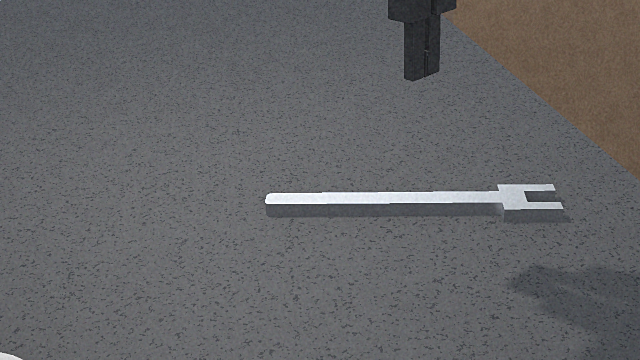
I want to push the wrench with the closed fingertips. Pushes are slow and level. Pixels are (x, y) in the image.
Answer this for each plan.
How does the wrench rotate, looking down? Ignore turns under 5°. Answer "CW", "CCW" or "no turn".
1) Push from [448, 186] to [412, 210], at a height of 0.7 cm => no turn
